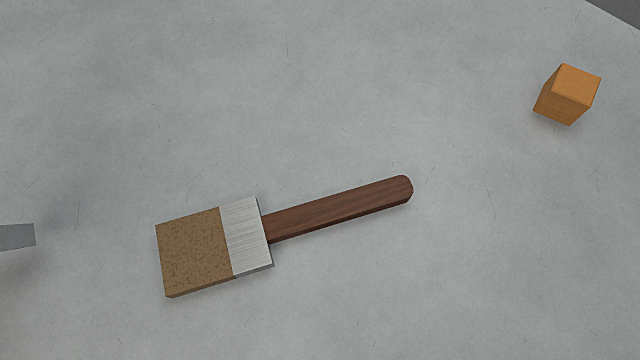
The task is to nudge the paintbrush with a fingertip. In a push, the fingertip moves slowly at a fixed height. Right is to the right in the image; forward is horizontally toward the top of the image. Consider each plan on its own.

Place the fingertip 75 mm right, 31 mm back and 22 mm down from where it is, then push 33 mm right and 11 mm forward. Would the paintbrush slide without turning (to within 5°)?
Yes.

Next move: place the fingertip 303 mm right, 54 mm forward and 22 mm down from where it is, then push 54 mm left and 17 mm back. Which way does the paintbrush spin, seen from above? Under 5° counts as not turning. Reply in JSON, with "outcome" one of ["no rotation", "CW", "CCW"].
{"outcome": "no rotation"}

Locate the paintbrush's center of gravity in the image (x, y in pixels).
(263, 230)

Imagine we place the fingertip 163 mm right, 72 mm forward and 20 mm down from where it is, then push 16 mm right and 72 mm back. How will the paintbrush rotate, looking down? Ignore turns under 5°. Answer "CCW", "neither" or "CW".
CW

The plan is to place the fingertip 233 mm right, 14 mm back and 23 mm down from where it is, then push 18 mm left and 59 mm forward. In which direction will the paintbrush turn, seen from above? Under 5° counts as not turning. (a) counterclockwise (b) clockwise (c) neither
a

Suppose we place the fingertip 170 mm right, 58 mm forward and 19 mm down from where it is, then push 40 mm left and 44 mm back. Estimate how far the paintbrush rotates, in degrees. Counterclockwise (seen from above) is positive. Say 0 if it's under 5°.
16

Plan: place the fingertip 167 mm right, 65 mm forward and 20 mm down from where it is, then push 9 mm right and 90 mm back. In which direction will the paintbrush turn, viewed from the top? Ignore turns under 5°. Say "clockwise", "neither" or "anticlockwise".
clockwise

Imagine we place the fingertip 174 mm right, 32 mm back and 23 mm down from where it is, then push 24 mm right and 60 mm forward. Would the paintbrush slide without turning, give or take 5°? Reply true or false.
false

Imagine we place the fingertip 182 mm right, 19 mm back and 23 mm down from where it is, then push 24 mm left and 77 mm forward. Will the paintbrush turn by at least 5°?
Yes.

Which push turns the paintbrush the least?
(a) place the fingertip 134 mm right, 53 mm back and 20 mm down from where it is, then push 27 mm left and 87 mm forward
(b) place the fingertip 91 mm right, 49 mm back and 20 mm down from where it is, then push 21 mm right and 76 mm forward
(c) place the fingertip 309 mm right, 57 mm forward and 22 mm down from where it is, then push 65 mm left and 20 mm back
(c)

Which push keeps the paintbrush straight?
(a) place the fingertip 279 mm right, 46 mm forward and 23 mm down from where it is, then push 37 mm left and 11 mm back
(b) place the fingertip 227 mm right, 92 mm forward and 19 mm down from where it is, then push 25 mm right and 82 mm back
(a)
